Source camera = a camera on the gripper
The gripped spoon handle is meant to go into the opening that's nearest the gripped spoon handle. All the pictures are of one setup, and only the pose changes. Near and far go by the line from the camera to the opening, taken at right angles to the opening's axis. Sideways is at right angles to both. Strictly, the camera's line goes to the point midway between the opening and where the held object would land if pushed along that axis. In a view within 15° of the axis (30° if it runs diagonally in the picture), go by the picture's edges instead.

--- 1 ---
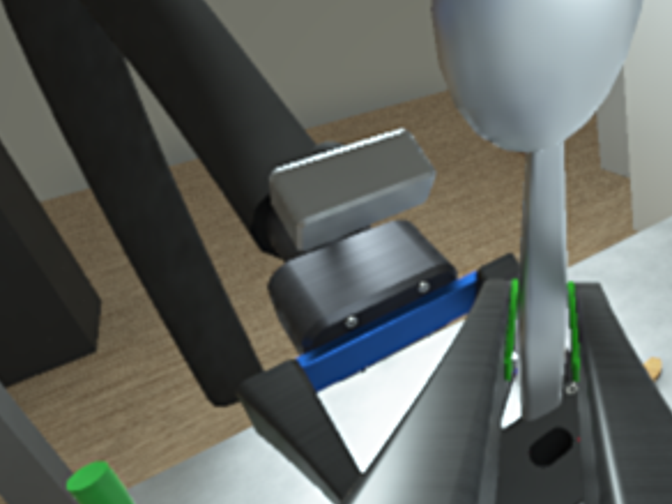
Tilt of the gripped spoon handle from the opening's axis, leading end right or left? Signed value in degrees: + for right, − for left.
6.1

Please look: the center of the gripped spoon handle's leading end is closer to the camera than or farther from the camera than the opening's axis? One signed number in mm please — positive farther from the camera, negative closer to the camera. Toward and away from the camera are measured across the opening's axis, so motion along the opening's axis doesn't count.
-3.5

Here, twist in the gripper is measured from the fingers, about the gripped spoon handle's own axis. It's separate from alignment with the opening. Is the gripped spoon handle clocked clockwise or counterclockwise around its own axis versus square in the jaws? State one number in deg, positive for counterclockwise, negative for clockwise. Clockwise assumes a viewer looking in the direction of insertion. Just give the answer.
28.6

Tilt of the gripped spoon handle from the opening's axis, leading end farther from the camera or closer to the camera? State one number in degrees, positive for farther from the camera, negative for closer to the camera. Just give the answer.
8.0

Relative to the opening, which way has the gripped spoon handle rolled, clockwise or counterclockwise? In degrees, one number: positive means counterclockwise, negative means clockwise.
-10.8
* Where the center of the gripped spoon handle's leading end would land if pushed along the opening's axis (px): (527, 447)

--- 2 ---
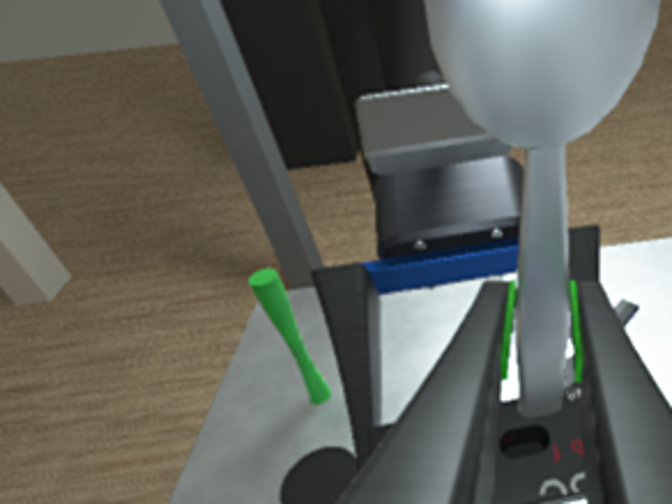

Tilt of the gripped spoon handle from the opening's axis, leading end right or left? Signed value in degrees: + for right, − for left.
1.6

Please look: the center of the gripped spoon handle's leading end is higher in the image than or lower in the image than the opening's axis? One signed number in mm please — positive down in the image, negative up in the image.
-4.4

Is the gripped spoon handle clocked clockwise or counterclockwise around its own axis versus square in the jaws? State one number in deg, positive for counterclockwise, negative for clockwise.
12.1

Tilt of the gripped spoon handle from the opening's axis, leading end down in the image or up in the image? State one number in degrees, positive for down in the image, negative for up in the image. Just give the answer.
7.9

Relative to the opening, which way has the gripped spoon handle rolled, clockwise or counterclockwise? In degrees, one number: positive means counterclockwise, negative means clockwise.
-0.7
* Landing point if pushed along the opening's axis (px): (538, 428)

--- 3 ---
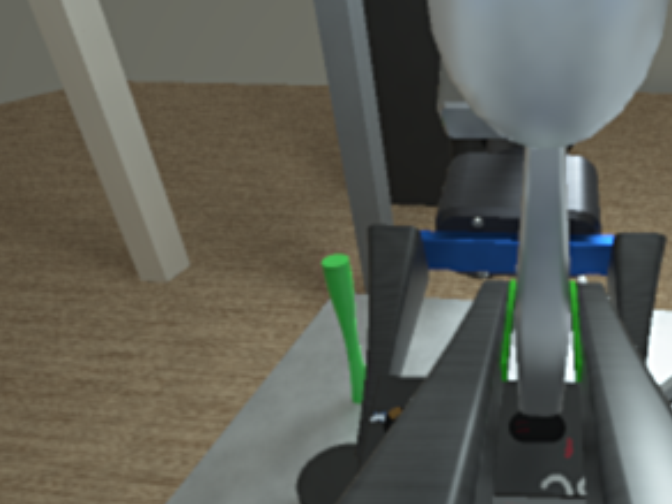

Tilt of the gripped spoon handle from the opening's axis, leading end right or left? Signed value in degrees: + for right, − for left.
0.0

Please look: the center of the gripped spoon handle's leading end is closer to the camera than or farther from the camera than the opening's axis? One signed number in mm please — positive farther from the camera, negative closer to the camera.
3.7

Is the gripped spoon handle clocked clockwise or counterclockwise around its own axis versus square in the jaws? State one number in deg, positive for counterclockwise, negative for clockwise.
0.0

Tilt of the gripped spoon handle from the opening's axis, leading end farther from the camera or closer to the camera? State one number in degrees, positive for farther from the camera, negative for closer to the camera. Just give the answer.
-0.2

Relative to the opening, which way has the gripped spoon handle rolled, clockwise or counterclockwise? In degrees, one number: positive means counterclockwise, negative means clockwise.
0.9
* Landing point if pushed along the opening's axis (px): (540, 414)

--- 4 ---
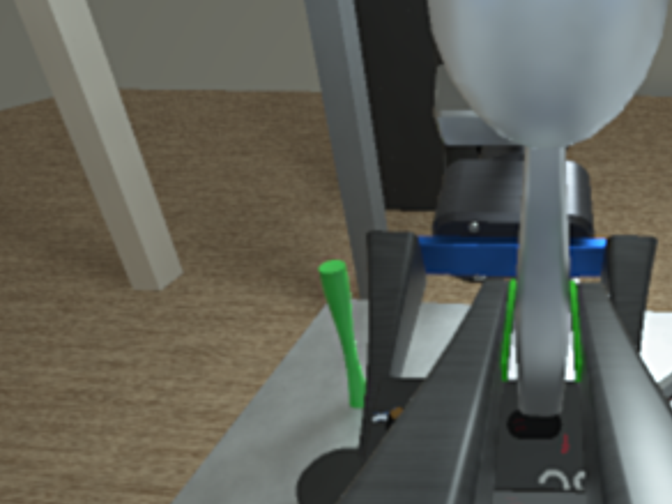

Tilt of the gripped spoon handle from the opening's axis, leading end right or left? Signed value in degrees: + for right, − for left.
0.1

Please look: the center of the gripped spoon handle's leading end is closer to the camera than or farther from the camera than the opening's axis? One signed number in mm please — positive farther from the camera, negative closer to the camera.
1.0

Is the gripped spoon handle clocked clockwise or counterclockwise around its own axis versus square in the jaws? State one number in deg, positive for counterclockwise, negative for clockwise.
0.0

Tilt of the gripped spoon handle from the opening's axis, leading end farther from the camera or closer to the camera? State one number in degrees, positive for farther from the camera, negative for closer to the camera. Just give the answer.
0.2

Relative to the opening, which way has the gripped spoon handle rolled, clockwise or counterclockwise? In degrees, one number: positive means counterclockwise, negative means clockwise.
0.0
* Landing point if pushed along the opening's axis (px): (540, 420)

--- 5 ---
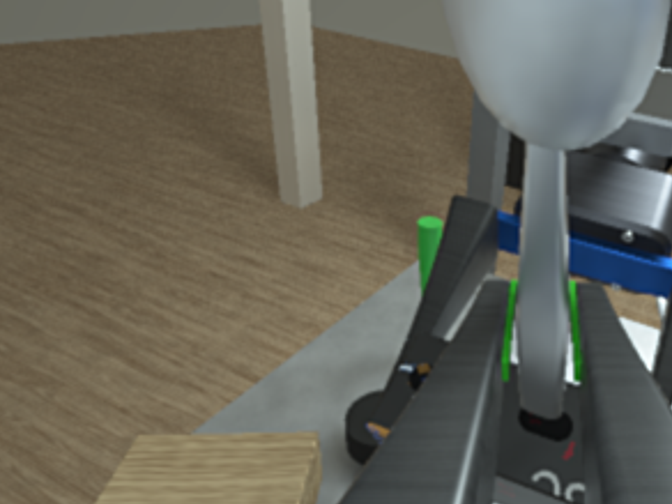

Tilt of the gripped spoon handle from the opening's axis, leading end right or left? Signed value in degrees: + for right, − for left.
0.0

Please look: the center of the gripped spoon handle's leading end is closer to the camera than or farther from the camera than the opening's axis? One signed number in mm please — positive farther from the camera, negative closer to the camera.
1.4

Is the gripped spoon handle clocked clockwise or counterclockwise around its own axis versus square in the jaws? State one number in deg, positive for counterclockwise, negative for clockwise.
-18.8

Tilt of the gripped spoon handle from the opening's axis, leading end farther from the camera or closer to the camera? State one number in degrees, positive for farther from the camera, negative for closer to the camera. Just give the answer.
0.0

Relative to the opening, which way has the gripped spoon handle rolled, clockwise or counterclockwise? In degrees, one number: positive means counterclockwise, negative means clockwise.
0.0
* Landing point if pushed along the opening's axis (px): (540, 416)

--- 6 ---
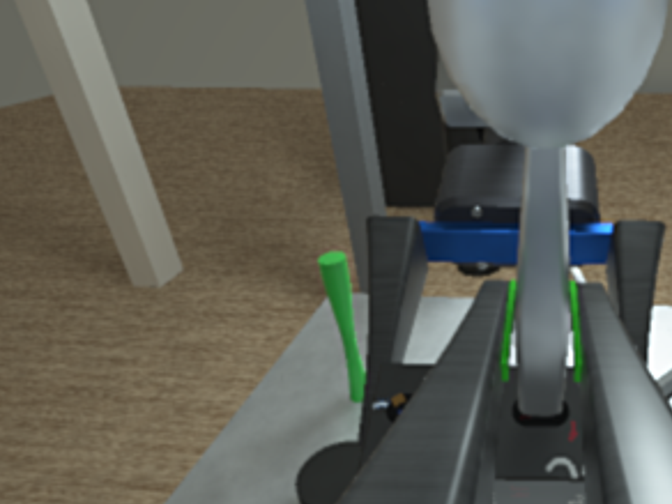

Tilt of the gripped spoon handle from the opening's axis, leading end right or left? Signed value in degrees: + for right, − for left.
0.0

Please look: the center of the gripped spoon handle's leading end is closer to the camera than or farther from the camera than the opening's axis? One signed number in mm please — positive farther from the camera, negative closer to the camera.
0.0

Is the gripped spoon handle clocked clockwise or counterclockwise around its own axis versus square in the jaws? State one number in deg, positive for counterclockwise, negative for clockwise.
0.0

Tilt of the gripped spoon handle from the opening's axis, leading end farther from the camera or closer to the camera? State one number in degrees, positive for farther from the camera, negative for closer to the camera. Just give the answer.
0.0

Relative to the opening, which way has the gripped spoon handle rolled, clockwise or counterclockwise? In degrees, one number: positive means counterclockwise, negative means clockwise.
0.0
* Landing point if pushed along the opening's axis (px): (540, 411)

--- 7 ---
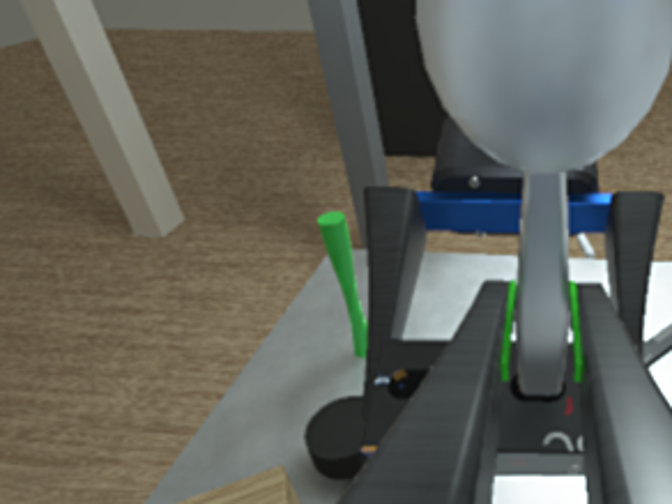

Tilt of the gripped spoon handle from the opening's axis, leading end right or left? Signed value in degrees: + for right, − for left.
0.0

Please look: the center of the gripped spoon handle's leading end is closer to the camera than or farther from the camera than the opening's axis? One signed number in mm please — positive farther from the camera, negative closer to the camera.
-1.2

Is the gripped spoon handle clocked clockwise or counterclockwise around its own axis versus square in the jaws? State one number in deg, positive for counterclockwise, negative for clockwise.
0.0

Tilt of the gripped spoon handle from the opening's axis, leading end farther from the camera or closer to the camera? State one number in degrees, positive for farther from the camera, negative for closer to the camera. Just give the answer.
0.3

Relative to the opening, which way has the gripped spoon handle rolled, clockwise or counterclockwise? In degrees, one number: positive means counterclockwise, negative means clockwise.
0.0
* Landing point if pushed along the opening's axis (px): (540, 390)

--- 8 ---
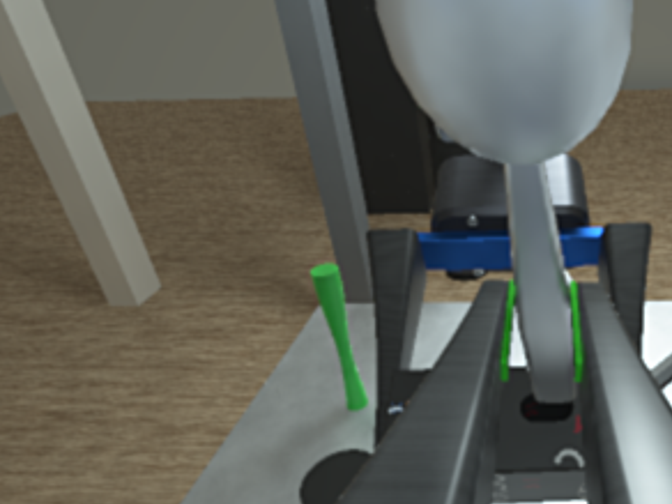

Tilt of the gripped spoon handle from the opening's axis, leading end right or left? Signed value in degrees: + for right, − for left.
3.9

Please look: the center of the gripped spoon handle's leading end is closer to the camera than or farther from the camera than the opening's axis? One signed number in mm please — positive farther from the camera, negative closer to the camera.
-0.7

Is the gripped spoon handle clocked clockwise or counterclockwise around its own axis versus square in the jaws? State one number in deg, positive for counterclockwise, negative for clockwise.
0.1

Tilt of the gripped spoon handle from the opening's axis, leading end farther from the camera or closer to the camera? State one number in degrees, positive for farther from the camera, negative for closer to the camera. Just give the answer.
4.1

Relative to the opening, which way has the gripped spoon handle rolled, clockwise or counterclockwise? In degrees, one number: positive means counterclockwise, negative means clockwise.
-3.2
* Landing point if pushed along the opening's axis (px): (554, 409)
